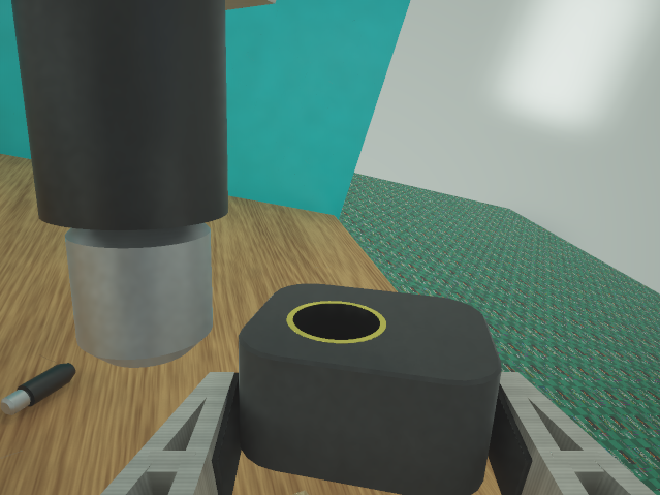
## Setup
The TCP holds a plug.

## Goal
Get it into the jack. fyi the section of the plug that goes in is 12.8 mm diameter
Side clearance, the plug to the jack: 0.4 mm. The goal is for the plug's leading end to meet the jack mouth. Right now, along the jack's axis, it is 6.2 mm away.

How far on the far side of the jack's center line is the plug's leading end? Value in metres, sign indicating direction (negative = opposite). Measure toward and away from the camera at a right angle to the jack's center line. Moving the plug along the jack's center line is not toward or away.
-0.0188
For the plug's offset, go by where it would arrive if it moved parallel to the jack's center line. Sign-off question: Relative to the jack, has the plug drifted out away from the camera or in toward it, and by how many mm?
In toward the camera, 18.8 mm
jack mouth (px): (336, 320)
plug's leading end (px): (149, 345)
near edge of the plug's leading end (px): (137, 367)
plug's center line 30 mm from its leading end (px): (128, 26)
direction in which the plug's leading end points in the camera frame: [-0.05, 0.96, 0.26]
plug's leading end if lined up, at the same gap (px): (338, 282)
